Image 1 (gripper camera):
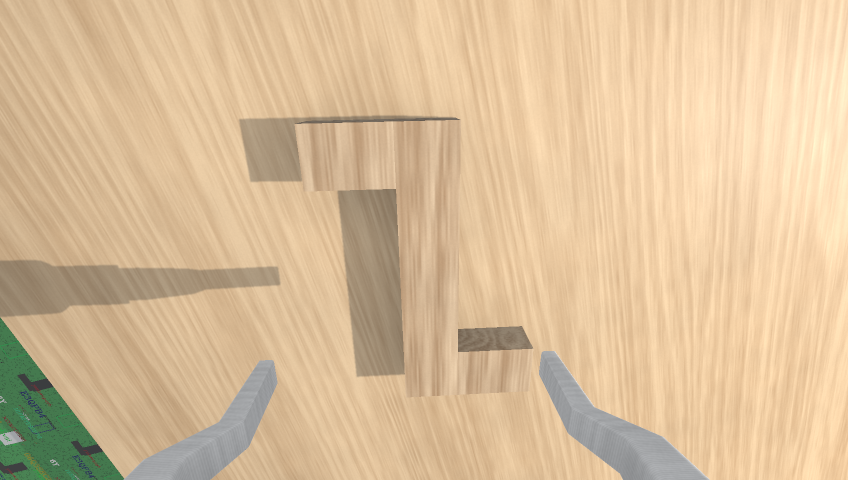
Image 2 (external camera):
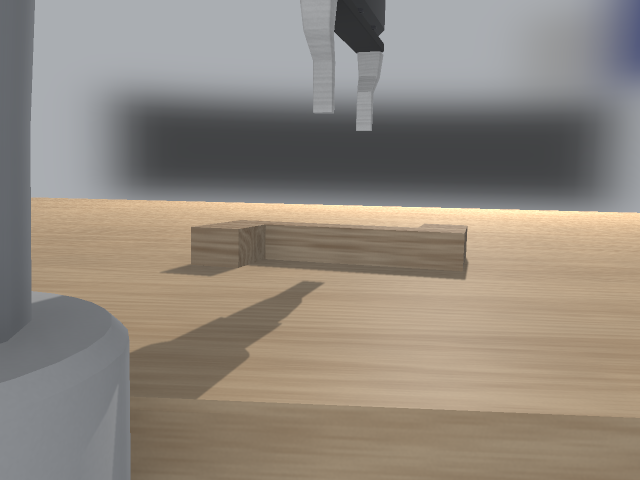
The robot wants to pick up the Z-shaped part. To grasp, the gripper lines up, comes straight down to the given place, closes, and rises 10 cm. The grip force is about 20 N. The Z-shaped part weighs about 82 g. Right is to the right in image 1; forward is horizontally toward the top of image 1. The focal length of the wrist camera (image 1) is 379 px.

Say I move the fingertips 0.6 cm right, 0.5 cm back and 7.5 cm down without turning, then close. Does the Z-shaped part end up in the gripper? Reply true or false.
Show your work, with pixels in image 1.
Open fingertips: (333, 282) and (502, 278)
Their height above the table: 0.7 cm
Way in: clear.
The fingers overlap it by 1.4 cm from their tips.
Width at the pads: 2.8 cm
Once gripped, the pads press on it head-on.
Weight: about 82 g
Center of mass: (428, 268), 0.8 cm horizontally from the middle of where it's gripped
The pads can hold that.
Answer: true

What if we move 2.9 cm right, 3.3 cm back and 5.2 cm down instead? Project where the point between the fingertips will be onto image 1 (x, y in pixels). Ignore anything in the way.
(467, 350)

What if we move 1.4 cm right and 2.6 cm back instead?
(450, 424)
